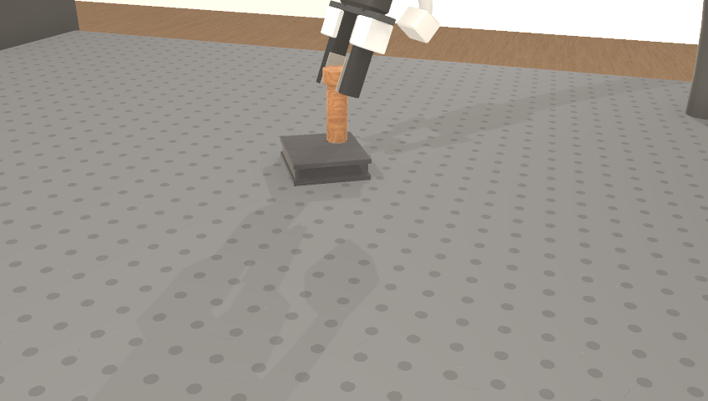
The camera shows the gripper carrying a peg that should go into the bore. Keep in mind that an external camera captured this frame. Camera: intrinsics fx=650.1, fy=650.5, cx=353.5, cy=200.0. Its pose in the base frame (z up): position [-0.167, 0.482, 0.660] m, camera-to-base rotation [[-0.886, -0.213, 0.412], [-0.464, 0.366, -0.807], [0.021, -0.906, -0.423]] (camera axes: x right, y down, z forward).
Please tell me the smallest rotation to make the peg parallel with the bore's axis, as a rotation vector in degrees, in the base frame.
[0, 0, 0]
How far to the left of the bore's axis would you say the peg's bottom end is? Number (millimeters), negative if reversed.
0
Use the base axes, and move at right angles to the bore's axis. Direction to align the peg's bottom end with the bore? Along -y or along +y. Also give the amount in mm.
0 mm
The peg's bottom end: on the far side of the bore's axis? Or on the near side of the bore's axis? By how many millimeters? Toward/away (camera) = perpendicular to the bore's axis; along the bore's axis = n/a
Unclear from this view: somewhere between 10 mm to the near side and 3 mm to the far side. A closer look or another angle would help.
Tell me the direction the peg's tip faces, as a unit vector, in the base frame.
[0.00, 0.00, -1.00]
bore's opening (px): [336, 139]
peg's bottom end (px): [336, 139]
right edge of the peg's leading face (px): [347, 139]
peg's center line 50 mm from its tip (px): [337, 91]
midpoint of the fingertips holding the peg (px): [336, 89]
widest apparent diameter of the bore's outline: 22 px
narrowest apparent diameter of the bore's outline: 7 px
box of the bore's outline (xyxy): [325, 136, 347, 143]
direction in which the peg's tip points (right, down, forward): [-0.02, 0.91, 0.42]
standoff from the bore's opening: 0 mm
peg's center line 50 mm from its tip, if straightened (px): [337, 91]
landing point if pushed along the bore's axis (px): [336, 139]
